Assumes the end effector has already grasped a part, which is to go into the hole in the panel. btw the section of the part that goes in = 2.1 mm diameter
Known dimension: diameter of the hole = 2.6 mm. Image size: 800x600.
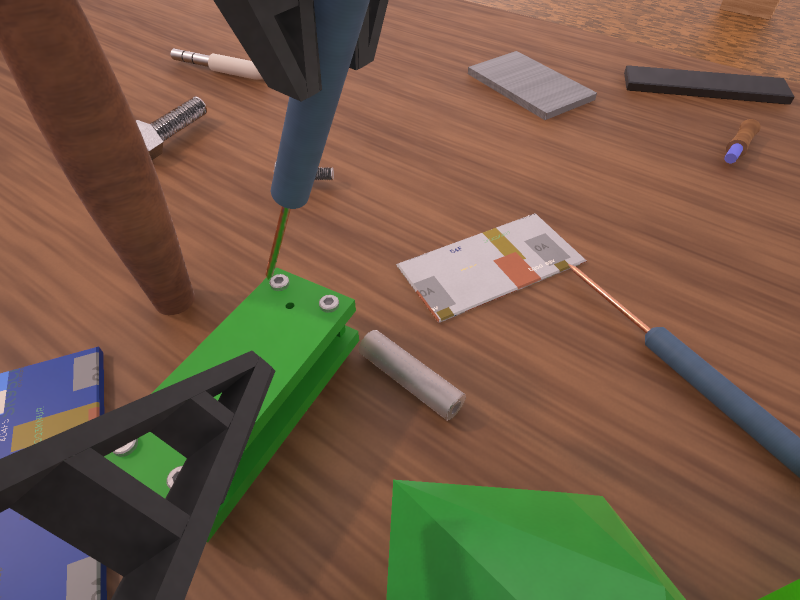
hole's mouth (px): (289, 305)
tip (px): (268, 279)
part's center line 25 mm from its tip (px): (280, 231)
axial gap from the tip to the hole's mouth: 9.6 mm
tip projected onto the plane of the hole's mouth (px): (274, 301)

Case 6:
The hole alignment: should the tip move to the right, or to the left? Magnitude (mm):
4.1 mm right

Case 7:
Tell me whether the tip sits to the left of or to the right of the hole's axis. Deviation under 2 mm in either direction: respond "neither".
left

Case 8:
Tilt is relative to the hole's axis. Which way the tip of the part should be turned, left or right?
It should be turned to the right.

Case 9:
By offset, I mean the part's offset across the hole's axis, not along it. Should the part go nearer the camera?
Yes

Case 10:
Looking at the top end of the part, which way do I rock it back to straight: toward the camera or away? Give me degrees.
Away from the camera, 20.4°
